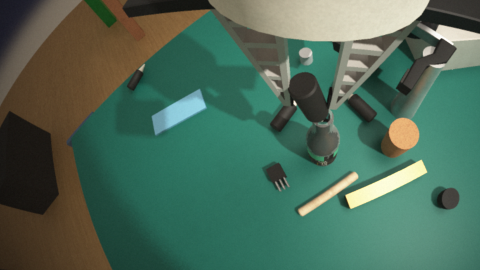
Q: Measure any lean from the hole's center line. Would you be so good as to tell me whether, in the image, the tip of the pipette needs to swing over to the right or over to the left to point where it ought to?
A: It needs to swing 10.8° over to the left.
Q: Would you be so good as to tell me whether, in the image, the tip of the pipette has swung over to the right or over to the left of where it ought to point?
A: It has swung 10.8° over to the right.
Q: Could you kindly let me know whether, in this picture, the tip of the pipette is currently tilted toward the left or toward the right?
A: The tip is tilted toward the right.
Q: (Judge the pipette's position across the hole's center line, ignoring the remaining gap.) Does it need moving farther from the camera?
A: Yes.
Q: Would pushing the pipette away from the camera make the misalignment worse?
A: No
